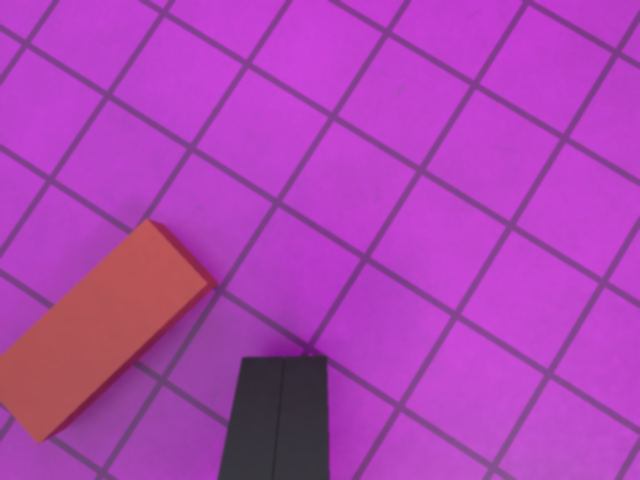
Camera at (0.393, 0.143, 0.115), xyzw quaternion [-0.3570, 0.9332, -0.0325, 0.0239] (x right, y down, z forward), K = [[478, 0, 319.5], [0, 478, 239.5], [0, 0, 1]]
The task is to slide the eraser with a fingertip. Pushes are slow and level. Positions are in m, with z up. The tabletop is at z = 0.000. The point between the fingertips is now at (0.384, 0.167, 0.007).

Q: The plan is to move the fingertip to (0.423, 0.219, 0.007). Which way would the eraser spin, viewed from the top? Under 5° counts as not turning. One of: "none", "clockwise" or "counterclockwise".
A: clockwise

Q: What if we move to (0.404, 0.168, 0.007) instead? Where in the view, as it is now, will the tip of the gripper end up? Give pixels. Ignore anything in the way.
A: (220, 326)
